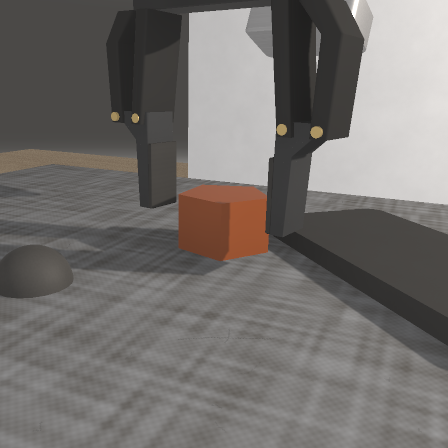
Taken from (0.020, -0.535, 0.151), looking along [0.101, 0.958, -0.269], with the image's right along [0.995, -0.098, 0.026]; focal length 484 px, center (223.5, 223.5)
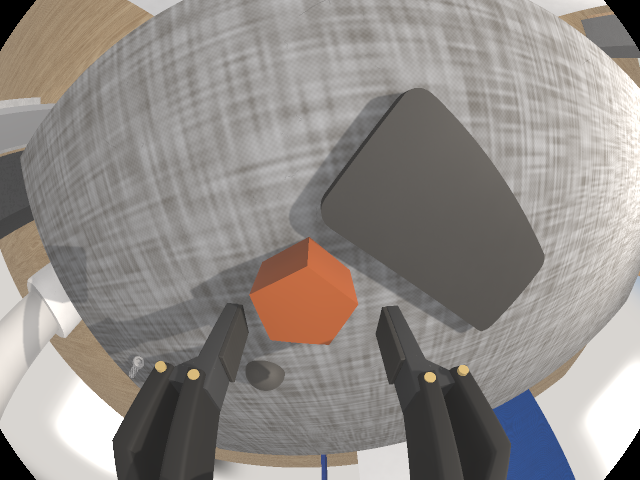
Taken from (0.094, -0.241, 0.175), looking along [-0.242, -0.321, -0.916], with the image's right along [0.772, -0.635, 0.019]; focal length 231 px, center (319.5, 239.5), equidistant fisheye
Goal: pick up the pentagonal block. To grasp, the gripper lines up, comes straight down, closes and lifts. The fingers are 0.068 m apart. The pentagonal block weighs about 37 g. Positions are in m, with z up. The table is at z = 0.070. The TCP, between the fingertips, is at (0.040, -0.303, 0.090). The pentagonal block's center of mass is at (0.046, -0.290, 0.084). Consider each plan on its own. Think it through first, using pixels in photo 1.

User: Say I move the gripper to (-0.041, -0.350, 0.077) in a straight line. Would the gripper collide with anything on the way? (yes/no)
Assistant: Path of the gripper's tip: (216, 216) to (18, 276)
Height above the table: 0.020 m to 0.007 m
Nothing is in the way.
Answer: no

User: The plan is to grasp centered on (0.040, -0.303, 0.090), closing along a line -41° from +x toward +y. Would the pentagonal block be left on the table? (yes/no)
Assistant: Open fingertips: (164, 205) and (275, 228)
Their height above the table: 0.020 m
Way in: clear.
The fingers overlap it by 0.009 m from their tips.
Width at the pads: 0.038 m
Once gripped, the pads press on it about 20° from head-on.
Weight: about 37 g
Center of mass: (224, 219), 0.013 m horizontally from the middle of where it's gripped
The pads can hold that.
Answer: no

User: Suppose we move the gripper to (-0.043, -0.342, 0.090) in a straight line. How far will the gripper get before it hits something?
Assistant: Path of the gripper's tip: (216, 216) to (18, 241)
Height above the table: 0.020 m to 0.020 m
Nothing is in the way.
Answer: All the way

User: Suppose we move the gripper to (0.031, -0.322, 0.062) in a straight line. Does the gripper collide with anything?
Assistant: Path of the gripper's tip: (216, 216) to (197, 283)
Height above the table: 0.020 m to -0.008 m
After 0.025 m, a finger hits the table at (278, 275).
Answer: Yes.

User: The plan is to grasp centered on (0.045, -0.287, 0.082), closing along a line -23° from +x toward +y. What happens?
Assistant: Open fingertips: (164, 215) and (286, 228)
Their height above the table: 0.012 m
Way in: clear.
The fingers overlap it by 0.016 m from their tips.
Width at the pads: 0.044 m
Once gripped, the pads press on it head-on.
Weight: about 37 g
Center of mass: (224, 219), 0.003 m horizontally from the middle of where it's gripped
The pads can hold that.
Answer: It's held firmly, and lifts cleanly.
